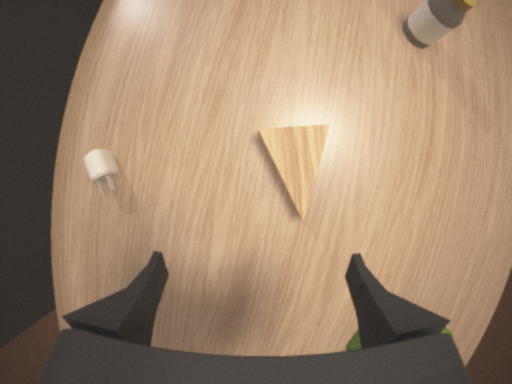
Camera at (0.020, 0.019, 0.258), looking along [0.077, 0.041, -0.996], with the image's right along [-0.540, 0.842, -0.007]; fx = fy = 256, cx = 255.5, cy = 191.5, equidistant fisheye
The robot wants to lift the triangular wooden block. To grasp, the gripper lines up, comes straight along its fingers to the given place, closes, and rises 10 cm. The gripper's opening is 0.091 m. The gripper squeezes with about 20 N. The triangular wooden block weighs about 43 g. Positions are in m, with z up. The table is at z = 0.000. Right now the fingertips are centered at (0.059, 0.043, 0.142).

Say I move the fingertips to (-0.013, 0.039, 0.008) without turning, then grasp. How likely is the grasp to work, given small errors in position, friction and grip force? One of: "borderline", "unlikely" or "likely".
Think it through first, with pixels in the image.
Open fingertips: (246, 152) and (337, 154)
Their height above the table: 0.008 m
Way in: clear.
The fingers overlap it by 0.021 m from their tips.
Width at the pads: 0.054 m
Once gripped, the pads press on it about 20° from head-on.
Weight: about 43 g
Center of mass: (296, 158)
The pads can hold that.
Answer: likely

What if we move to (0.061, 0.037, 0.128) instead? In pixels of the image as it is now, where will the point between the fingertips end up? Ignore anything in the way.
(244, 254)

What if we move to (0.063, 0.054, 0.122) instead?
(269, 269)

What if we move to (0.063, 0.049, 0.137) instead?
(262, 275)
